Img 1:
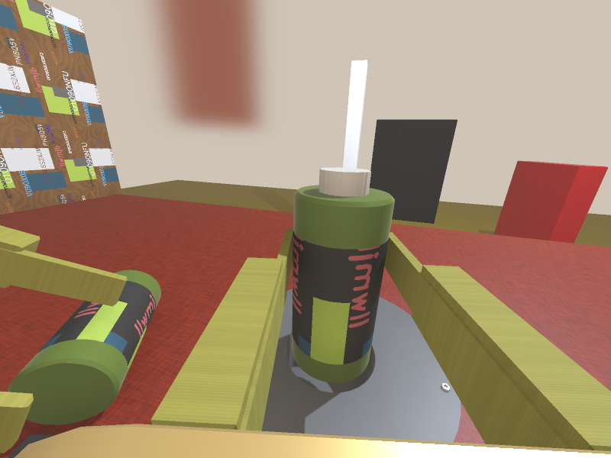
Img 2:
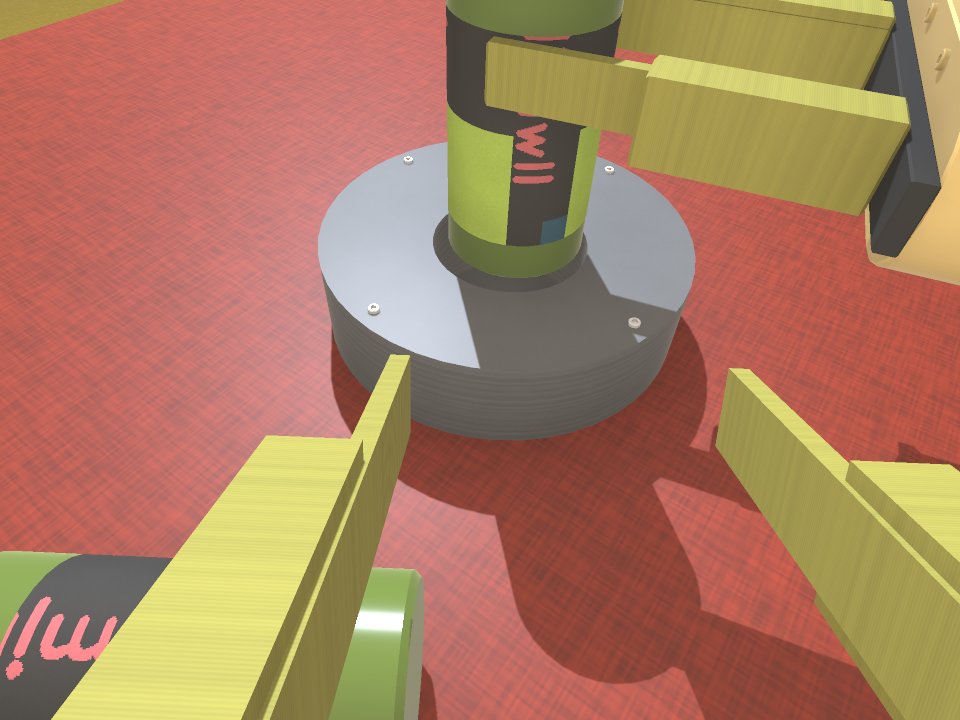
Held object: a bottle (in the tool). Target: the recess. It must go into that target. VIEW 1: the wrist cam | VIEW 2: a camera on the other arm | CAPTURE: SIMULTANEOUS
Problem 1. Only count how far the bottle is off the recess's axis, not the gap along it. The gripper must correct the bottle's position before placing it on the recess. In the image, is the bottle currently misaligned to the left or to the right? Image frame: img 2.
To the right
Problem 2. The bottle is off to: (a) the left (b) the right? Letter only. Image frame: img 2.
b
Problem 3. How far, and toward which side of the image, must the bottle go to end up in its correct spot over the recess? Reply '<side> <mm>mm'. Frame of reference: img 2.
left 2mm
